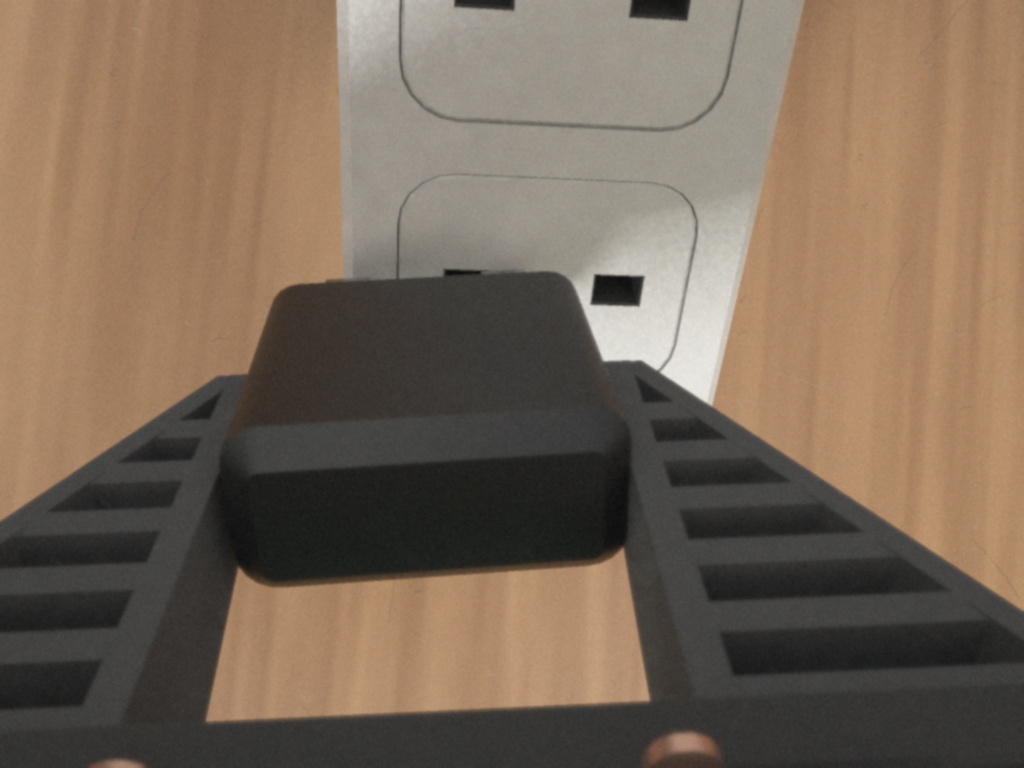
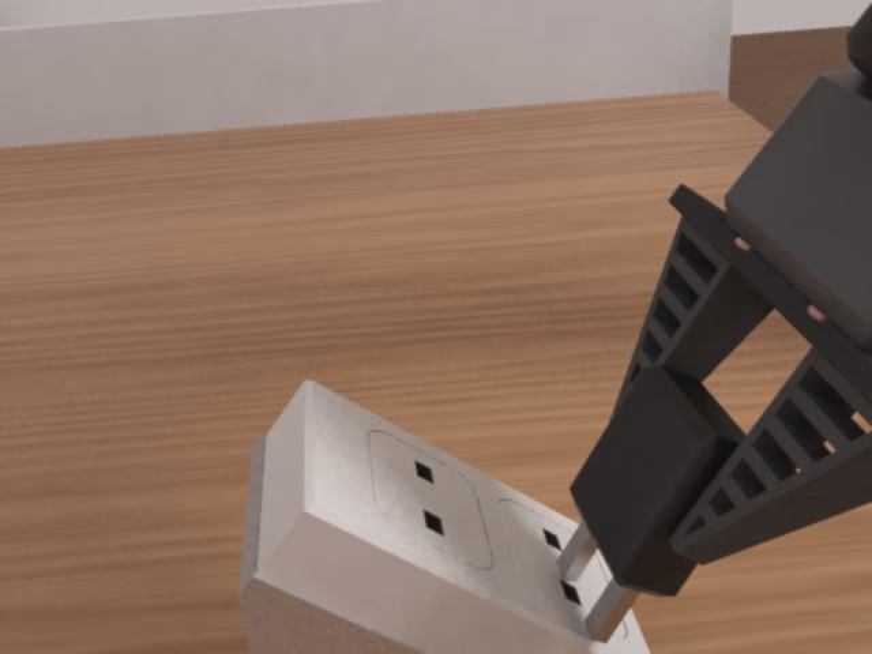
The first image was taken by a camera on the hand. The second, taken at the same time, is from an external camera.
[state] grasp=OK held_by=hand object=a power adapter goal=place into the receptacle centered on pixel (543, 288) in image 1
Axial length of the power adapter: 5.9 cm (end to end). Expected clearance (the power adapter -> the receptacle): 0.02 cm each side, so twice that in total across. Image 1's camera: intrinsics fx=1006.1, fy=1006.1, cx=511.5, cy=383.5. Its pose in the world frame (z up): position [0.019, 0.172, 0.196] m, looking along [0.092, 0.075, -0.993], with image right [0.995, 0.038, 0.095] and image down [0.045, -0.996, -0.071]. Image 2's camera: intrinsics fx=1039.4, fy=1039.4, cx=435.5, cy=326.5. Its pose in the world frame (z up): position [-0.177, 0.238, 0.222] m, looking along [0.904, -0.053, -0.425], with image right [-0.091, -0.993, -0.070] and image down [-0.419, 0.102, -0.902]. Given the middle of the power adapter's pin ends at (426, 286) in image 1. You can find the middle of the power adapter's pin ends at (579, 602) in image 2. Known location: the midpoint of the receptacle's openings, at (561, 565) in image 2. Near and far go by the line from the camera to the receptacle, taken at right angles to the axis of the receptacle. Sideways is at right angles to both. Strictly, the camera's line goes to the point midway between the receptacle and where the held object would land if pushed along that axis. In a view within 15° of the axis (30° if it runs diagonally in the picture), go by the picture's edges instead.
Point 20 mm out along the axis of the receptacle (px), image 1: (557, 362)
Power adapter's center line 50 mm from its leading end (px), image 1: (430, 467)
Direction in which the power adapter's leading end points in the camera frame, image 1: [-0.08, -0.45, 0.89]
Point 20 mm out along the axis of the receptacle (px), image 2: (608, 509)
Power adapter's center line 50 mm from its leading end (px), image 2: (686, 436)
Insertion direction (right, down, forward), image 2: [-0.56, 0.77, 0.29]
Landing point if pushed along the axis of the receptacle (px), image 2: (574, 607)
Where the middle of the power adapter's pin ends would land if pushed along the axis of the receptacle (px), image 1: (426, 279)

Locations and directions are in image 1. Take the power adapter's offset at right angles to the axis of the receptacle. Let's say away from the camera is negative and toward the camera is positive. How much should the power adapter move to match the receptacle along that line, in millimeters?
-3 mm

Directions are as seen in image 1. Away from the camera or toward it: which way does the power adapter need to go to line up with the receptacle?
away

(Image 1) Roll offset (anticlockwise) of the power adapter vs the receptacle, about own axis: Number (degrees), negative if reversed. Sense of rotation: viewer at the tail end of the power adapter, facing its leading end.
+5

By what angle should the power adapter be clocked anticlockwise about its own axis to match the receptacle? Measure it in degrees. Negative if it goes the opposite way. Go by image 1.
-5

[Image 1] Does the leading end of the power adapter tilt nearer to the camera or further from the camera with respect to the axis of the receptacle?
Further

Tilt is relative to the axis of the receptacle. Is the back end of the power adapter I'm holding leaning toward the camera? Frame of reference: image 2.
Yes.

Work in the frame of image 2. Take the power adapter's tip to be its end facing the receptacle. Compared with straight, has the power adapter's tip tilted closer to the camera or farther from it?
Farther from the camera.

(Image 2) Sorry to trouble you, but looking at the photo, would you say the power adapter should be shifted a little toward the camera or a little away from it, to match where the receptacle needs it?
away

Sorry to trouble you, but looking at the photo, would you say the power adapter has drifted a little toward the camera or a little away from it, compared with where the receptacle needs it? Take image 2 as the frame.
toward
